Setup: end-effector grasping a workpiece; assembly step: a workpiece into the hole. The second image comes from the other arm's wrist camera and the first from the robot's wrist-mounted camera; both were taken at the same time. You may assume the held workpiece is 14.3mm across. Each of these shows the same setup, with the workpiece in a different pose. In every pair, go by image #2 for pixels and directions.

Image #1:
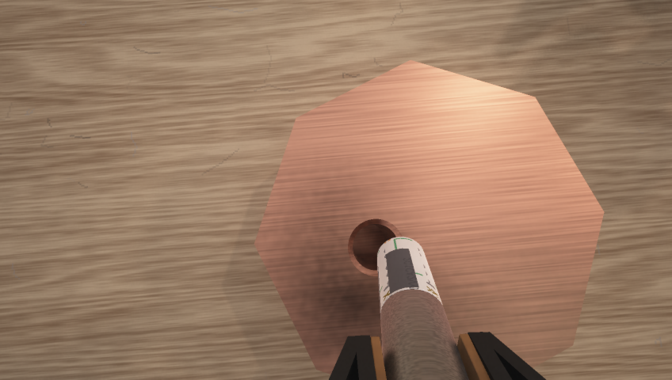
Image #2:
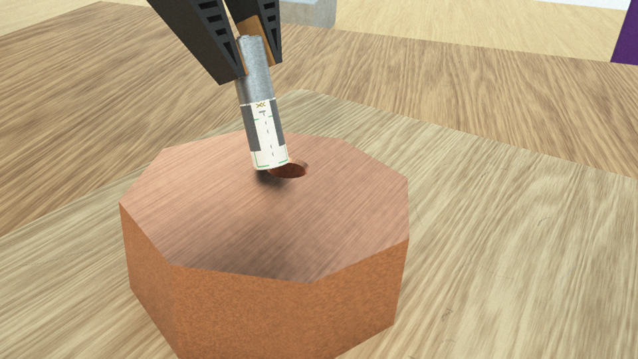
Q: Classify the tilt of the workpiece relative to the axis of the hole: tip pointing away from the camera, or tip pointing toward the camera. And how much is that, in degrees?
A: toward, 19°
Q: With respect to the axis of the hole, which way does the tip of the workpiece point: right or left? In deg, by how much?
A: right, 14°
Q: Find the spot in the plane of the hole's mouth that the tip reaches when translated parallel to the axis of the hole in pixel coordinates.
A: (271, 171)

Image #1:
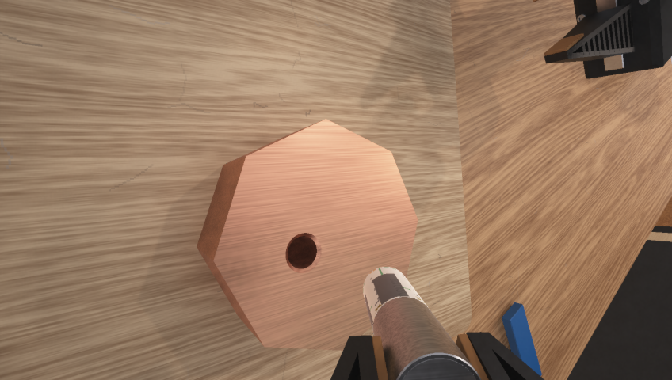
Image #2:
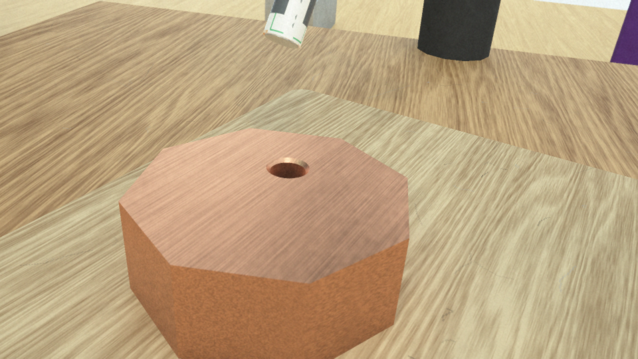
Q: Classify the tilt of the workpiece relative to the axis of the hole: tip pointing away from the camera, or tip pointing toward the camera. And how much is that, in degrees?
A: toward, 28°
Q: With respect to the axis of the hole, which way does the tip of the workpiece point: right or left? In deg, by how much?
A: left, 17°
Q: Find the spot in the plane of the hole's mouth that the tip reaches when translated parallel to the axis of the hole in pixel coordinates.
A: (277, 166)

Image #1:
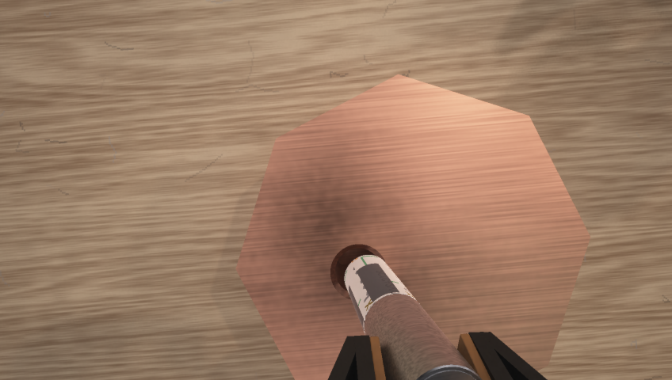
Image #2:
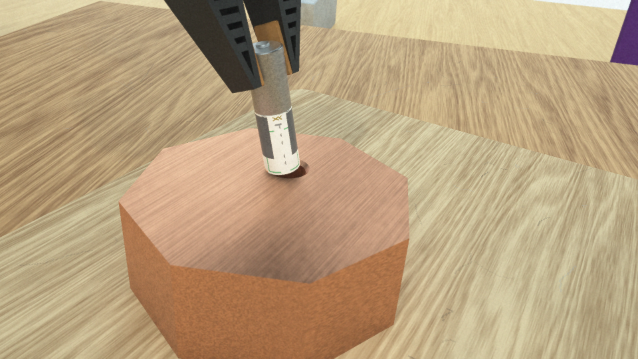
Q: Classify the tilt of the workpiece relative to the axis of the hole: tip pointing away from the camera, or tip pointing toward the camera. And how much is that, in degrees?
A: away, 3°
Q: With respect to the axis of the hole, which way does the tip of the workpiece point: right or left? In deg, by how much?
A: right, 10°
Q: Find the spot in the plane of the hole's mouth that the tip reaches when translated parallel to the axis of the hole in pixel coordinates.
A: (282, 169)

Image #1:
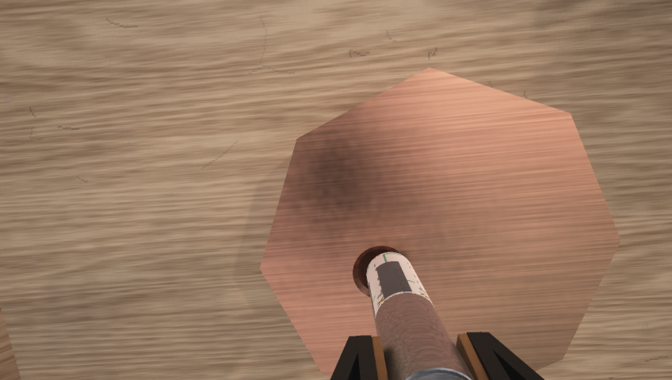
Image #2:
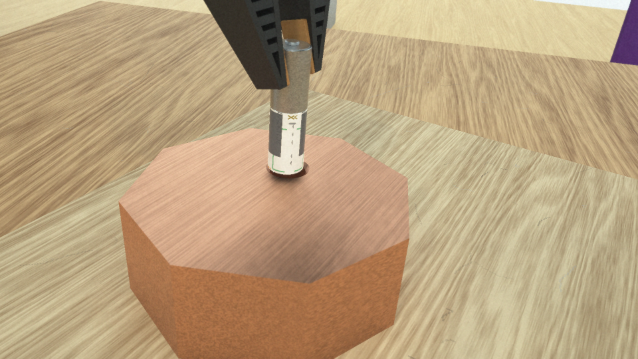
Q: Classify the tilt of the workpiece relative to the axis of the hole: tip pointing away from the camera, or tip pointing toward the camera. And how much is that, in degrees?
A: 0°
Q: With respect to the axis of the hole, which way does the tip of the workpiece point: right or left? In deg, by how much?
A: left, 1°
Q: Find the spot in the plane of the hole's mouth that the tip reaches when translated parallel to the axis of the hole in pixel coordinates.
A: (285, 170)

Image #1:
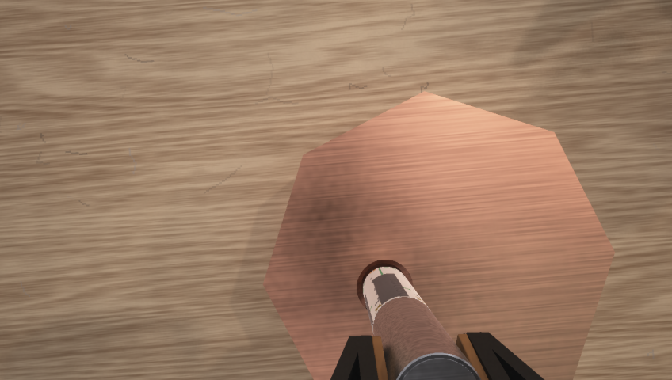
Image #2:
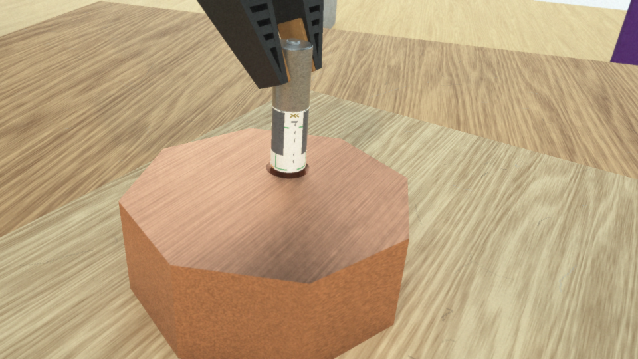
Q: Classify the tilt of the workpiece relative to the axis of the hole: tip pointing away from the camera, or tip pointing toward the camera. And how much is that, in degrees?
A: 0°
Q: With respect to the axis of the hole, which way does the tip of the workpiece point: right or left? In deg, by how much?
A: 0°
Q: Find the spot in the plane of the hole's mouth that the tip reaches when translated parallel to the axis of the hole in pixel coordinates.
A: (287, 167)
